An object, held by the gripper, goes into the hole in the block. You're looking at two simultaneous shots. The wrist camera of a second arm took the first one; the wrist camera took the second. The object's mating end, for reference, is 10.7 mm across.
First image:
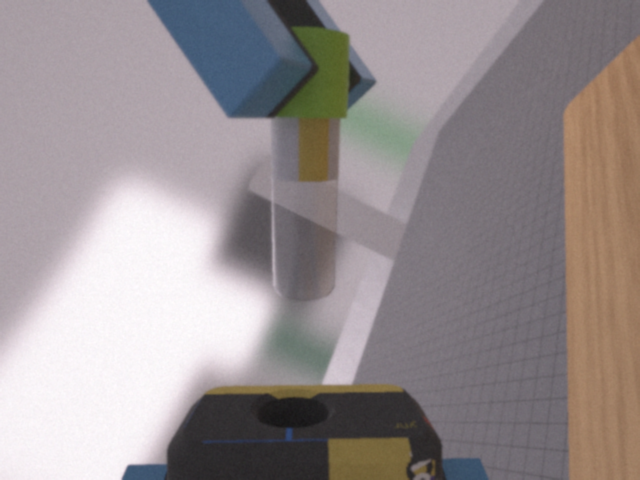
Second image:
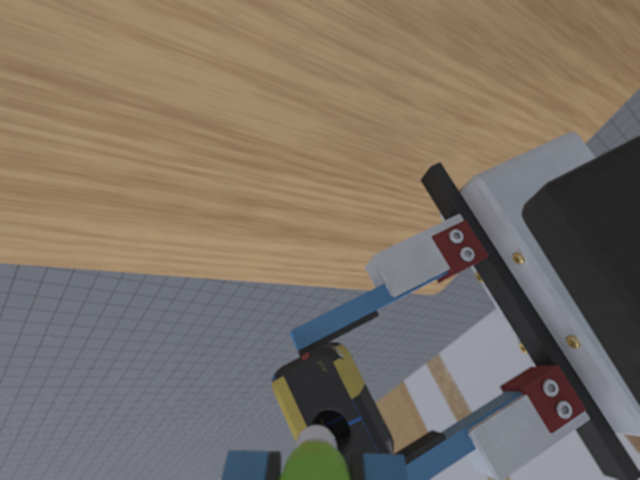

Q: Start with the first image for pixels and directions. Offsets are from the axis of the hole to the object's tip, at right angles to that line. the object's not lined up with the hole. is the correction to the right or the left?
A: to the left
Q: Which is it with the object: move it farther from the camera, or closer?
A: Move it farther from the camera, 1.7 mm.
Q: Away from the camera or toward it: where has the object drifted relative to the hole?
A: Toward it
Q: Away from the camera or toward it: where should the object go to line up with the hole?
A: Away from it
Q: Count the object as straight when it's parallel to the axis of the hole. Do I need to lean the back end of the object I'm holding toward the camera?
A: No.
